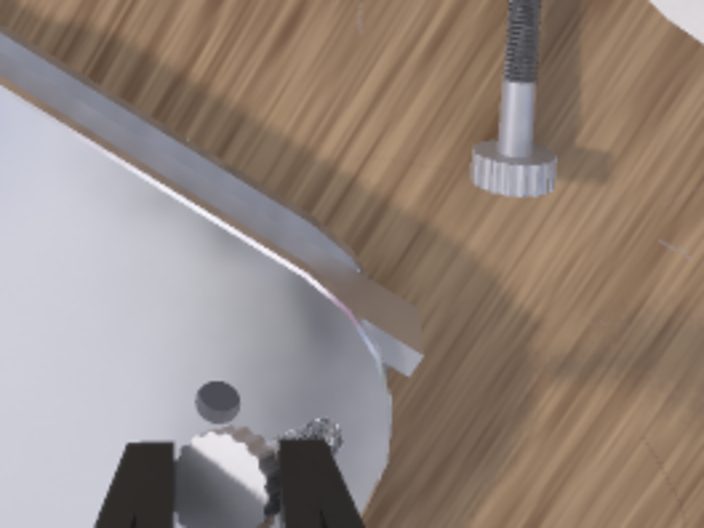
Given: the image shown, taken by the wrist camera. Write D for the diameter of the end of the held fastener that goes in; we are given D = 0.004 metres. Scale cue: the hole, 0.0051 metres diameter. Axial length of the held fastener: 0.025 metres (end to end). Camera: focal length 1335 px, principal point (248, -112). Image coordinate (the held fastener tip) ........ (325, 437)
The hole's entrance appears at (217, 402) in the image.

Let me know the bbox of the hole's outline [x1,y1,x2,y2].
[195, 380, 240, 424]
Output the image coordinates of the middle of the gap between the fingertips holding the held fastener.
(226, 465)
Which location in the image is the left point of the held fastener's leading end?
(308, 432)
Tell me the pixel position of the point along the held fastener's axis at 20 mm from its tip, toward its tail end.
(240, 479)
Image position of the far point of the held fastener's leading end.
(321, 457)
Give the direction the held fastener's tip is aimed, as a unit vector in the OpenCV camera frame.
[0.43, 0.18, 0.89]
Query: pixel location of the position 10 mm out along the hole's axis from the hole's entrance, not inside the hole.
(207, 451)
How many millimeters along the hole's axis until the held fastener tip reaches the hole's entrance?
9.2 mm
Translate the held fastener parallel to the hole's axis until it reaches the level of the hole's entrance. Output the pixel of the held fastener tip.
(328, 392)
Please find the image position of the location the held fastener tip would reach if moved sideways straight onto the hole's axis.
(208, 447)
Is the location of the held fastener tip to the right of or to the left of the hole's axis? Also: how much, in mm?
Right, 11.8 mm
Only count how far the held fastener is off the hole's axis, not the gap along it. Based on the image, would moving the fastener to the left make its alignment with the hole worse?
No
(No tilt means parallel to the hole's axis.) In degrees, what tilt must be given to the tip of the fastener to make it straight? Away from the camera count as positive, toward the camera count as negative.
-15°
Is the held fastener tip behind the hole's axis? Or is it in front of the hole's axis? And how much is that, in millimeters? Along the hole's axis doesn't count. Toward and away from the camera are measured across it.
In front, 3.2 mm
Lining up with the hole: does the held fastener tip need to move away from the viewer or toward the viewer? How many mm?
Away, 3.2 mm
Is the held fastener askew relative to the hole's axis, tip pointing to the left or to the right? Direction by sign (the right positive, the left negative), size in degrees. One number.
+23
